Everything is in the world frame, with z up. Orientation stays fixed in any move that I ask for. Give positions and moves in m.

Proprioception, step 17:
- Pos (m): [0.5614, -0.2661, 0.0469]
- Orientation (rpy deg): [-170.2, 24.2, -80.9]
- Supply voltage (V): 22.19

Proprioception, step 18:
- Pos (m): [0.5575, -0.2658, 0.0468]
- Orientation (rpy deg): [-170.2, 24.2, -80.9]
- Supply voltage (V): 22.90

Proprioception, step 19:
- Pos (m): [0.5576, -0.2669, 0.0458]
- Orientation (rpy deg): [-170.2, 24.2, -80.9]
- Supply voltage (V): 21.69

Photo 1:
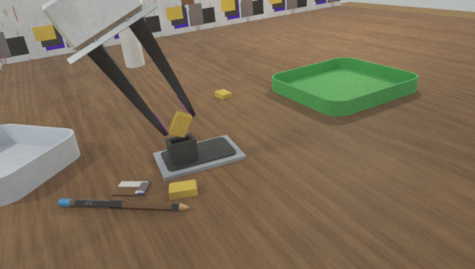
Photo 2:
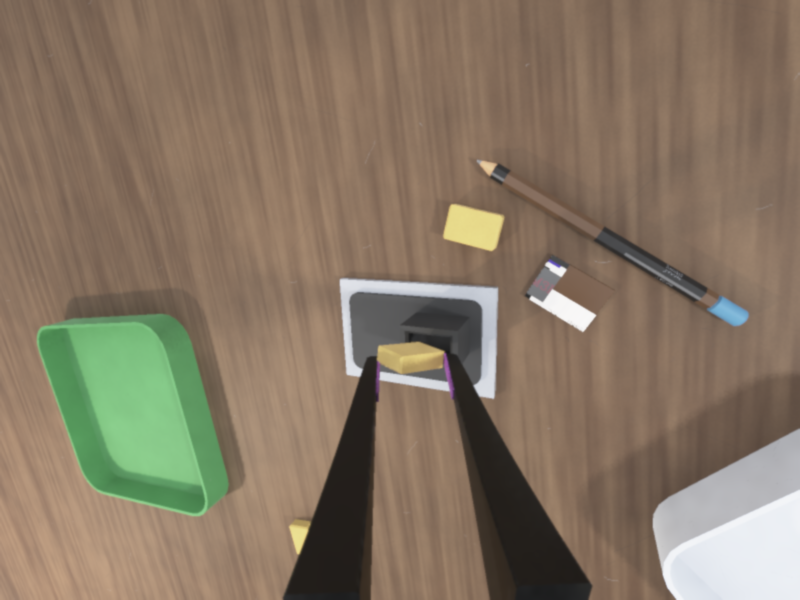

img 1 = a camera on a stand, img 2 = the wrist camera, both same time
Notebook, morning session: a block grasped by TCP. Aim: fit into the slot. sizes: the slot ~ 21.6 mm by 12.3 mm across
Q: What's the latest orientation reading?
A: [-170.2, 24.2, -80.9]
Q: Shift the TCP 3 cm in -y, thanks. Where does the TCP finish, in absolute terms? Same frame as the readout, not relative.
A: [0.5576, -0.2969, 0.0458]
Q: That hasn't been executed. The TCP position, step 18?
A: [0.5575, -0.2658, 0.0468]
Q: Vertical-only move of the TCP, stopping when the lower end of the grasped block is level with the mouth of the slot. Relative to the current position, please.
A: [0.0000, 0.0000, -0.0065]
